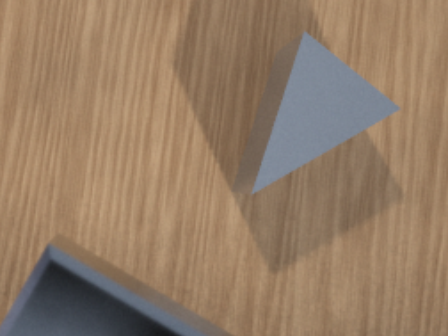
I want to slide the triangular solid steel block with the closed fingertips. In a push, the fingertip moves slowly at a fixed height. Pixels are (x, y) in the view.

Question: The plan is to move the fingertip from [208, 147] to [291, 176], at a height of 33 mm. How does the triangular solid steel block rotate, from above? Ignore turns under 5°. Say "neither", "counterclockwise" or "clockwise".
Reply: counterclockwise
